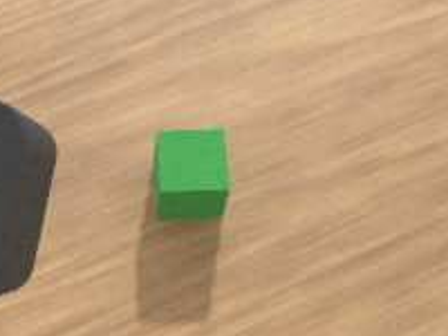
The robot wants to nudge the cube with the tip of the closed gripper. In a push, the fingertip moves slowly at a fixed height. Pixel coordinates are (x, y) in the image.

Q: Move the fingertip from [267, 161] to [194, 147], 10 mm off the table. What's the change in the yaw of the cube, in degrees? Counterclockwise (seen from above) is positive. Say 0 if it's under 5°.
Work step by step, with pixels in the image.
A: In the image, it goes mostly left.
The center of mass is at [190, 175].
The push's line passes above the center of mass.
Pushing left, above the center of mass, turns it counterclockwise.
Answer: 24
